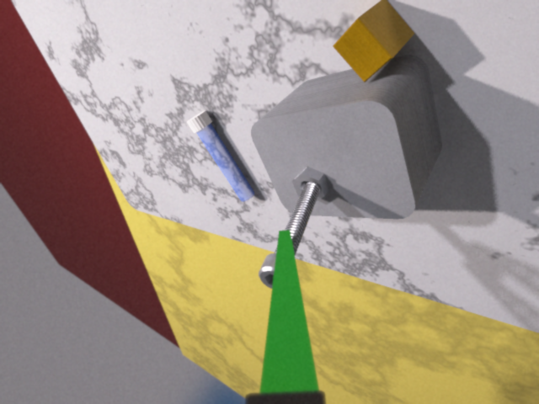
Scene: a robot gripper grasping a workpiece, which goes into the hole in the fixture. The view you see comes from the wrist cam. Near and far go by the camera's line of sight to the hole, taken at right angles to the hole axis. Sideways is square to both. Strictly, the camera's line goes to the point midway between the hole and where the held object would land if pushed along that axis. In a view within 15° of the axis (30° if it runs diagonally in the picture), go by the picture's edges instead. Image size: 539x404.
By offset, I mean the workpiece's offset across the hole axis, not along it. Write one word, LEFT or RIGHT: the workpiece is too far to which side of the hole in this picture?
RIGHT

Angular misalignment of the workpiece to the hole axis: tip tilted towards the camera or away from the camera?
away

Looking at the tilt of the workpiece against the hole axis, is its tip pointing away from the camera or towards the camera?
away

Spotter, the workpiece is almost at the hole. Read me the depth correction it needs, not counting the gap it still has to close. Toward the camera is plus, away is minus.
-3.0 mm

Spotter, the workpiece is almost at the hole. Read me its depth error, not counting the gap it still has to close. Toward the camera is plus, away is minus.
+3.0 mm

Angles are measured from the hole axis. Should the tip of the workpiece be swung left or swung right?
It should be swung right.

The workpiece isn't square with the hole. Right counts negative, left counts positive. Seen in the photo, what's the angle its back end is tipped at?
-9.7°

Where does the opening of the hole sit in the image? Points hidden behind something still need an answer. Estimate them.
[307, 188]

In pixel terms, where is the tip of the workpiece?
[312, 188]

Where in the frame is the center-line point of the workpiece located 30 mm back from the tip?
[294, 230]

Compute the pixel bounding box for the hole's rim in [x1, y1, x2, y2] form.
[300, 181, 315, 195]

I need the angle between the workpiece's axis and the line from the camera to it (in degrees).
39.3°

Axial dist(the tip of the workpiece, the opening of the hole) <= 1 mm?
yes

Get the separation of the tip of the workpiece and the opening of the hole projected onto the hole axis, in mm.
0.9 mm

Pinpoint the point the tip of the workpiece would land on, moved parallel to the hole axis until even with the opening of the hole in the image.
[313, 187]
